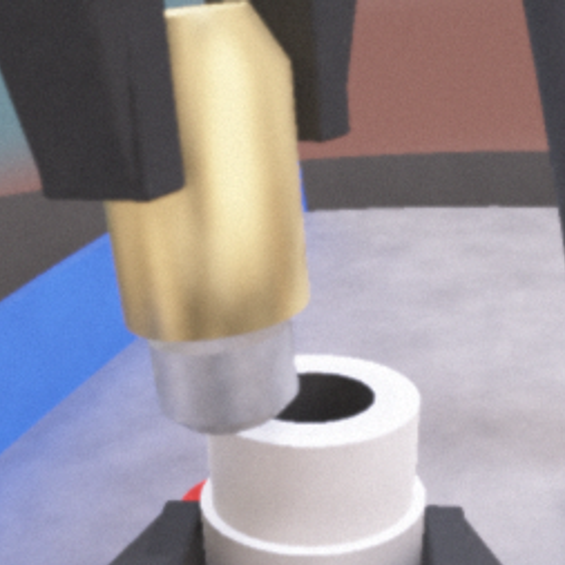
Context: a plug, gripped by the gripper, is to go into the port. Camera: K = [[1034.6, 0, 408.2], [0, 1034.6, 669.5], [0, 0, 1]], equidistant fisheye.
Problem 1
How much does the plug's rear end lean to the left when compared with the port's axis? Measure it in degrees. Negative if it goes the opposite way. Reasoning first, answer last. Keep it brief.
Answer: Tip at x=231, y=412
30 mm back along its center line: x=199, y=174
If it were straight, that would be at x=222, y=172
The difference has a component of 22.9 px to the left
At about 9.07 px/mm, that's 22.9 / 9.07 = 2.5 mm
Its rear end leans asin(2.5 / 30) = 5° that way, so its tip points to the right
=> +5

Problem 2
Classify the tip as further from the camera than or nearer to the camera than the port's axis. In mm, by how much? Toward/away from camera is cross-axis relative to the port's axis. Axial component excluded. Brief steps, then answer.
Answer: Tip at x=231, y=412, port at x=312, y=396
Gap along the axis ≈ 3.6 mm
Pushed straight in, it lands at x=232, y=438
Its miss has a component of 39.2 px nearer to the camera
Scale that way ≈ 3.35 px/mm
Offset = 39.2 / 3.35 = 11.7 mm
=> Nearer, 11.7 mm

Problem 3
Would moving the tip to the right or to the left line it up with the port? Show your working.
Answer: Tip at x=231, y=412, port at x=312, y=396
Gap along the axis ≈ 3.6 mm
Pushed straight in, it lands at x=232, y=438
Its miss has a component of 80.6 px to the left
Scale that way ≈ 7.75 px/mm
Offset = 80.6 / 7.75 = 10.4 mm
=> Right
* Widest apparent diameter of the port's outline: 129 px
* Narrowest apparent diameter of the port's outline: 54 px
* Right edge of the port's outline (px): x=376, y=395
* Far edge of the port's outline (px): x=309, y=371
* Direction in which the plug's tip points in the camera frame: [0.04, 0.76, 0.64]
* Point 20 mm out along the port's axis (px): x=312, y=254
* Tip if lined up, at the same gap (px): x=312, y=372
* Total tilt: 5°
